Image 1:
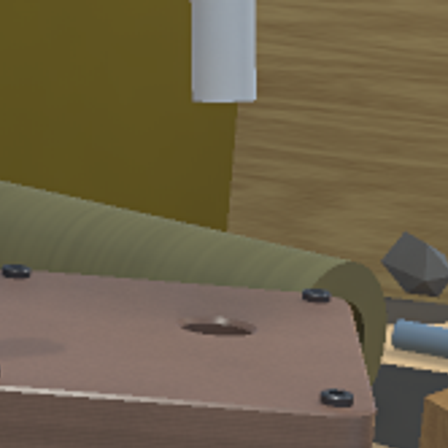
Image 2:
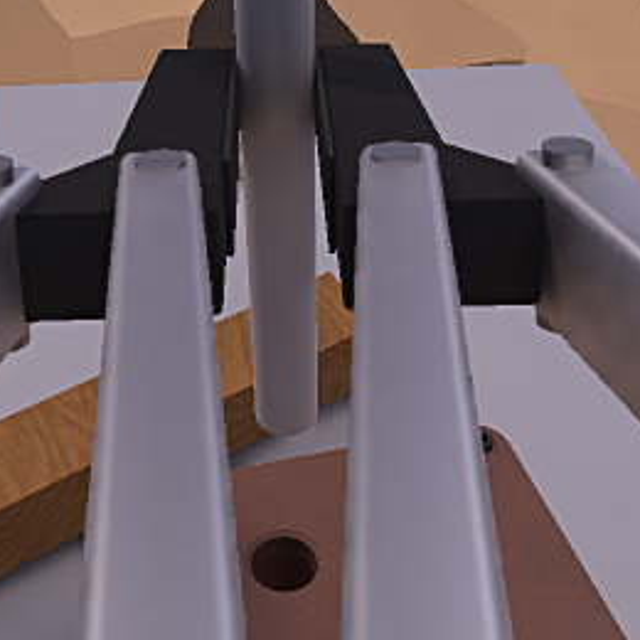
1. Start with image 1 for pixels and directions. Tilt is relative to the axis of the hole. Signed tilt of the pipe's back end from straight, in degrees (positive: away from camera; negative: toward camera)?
+5°
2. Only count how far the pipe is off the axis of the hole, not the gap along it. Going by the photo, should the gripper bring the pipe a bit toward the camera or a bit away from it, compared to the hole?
A bit toward the camera, 1 mm.
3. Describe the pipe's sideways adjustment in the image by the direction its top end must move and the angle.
Right, 6°
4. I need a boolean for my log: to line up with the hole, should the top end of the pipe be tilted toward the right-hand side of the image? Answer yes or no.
yes
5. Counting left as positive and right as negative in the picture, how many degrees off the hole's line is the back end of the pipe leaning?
6°
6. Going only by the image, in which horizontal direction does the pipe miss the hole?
Leftward
